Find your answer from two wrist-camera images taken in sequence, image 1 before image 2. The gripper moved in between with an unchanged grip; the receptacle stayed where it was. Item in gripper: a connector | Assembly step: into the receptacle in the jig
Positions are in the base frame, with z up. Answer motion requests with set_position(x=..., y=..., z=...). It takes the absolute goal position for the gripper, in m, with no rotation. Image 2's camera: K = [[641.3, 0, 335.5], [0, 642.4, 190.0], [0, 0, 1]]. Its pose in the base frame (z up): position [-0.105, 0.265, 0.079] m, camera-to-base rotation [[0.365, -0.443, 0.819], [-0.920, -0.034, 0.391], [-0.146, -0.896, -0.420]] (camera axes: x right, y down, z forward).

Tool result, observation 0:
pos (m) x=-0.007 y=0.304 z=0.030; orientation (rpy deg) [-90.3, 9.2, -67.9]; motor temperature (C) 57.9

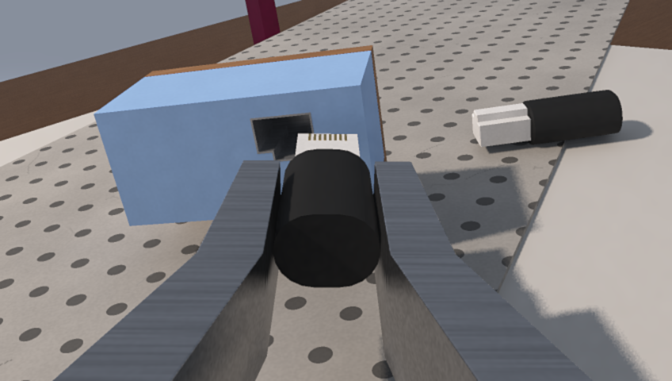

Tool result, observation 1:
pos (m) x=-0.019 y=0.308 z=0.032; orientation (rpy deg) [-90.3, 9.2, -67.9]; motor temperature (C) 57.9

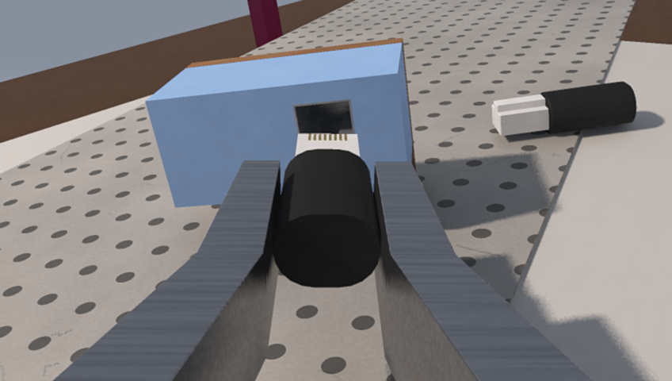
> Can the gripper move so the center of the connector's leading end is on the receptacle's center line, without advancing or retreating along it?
set_position(x=-0.020, y=0.311, z=0.032)
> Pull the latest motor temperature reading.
57.9 C
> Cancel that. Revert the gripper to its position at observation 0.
set_position(x=-0.007, y=0.304, z=0.030)
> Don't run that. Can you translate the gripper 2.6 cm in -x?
set_position(x=-0.045, y=0.308, z=0.032)
